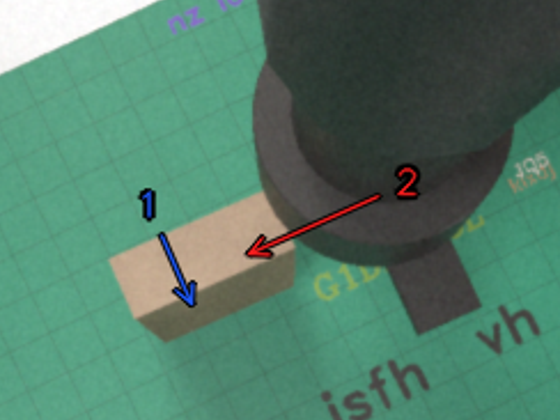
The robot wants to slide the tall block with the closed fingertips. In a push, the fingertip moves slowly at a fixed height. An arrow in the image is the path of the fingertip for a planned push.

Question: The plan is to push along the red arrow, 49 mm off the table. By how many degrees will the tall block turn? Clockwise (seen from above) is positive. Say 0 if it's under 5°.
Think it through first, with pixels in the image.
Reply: The push goes from (378, 196) to (249, 253).
In the image, it goes mostly left.
The center of mass is at (211, 274). Projected to the push's height, it's at (209, 270).
The push's line passes through the center of mass.
Pushing left, through the center of mass, slides it with almost no turn.
Answer: 0
